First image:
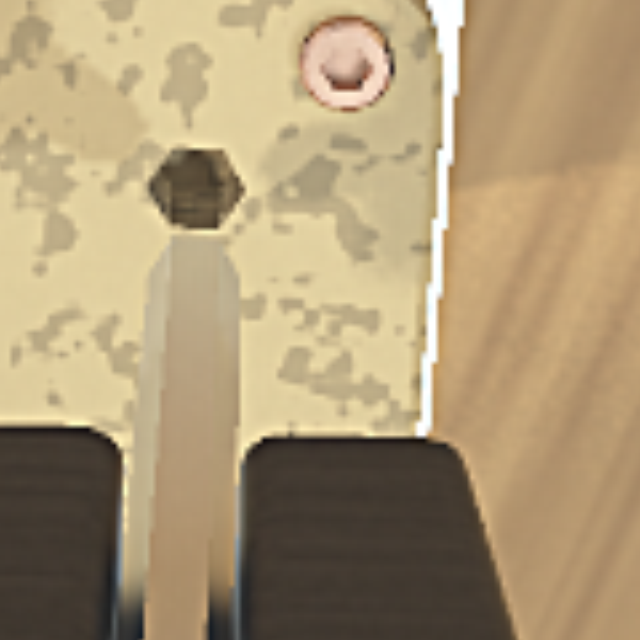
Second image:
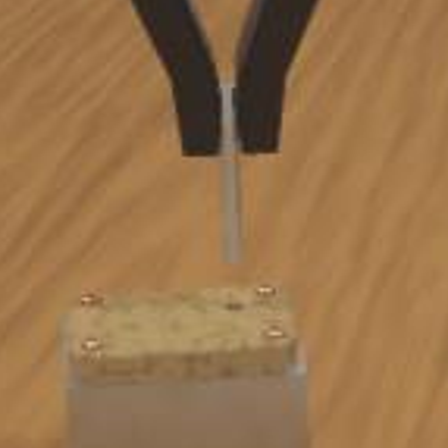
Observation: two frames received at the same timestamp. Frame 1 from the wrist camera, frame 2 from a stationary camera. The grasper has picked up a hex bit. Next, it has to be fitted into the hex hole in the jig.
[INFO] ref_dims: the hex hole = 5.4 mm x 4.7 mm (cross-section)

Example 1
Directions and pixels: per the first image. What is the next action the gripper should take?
It's lined up and straight, so guide it straight in.
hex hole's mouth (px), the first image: x=196, y=188
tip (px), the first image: x=194, y=273
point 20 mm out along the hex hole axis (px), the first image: x=188, y=354
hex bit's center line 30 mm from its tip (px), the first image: x=177, y=593
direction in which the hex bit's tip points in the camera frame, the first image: [0.00, -0.38, 0.93]
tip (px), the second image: x=233, y=262
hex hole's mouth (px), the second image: x=235, y=306
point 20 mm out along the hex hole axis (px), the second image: x=232, y=225
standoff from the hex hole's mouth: 11 mm
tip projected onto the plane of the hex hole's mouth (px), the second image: x=235, y=306
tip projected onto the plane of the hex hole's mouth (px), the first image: x=198, y=188
